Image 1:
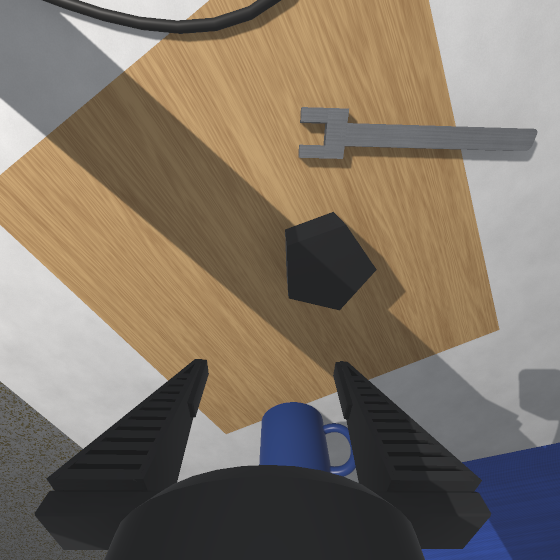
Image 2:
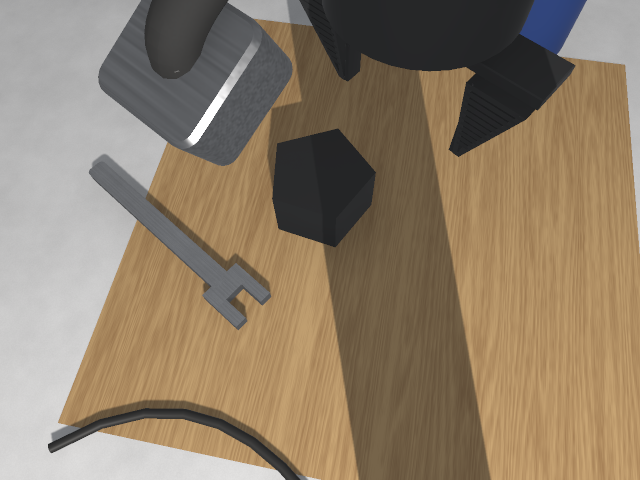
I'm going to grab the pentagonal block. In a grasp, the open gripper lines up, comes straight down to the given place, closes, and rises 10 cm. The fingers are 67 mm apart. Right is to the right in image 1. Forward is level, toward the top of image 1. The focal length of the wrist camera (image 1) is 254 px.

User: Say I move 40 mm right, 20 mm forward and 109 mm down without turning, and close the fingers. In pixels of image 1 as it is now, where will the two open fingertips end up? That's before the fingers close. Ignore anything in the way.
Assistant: [280, 256] and [356, 258]

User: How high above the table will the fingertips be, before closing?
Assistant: 11 mm

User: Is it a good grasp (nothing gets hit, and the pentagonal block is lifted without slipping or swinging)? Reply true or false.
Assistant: false

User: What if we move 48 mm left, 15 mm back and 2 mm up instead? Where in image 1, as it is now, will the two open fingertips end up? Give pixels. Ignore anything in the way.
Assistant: [122, 390] and [245, 391]

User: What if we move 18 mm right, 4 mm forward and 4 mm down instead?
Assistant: [242, 354] and [366, 356]

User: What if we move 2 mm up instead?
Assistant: [207, 369] and [334, 371]

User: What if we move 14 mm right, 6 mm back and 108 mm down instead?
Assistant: [252, 282] and [325, 284]
